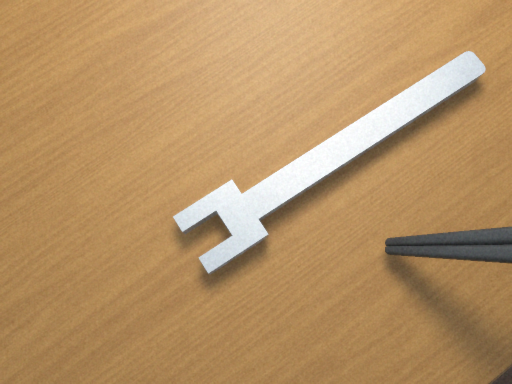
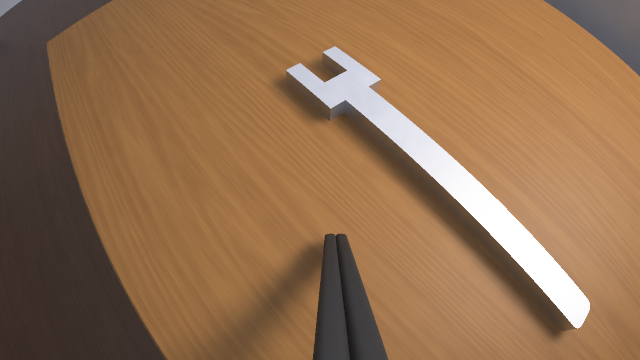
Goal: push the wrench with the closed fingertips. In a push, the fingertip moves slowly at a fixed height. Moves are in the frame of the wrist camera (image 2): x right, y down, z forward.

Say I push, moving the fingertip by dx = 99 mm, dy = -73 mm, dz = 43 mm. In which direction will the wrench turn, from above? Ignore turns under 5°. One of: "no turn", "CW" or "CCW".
CW

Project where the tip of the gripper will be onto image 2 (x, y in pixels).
(470, 120)

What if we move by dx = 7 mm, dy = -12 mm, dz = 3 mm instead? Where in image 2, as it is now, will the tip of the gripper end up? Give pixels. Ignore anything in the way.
(349, 215)
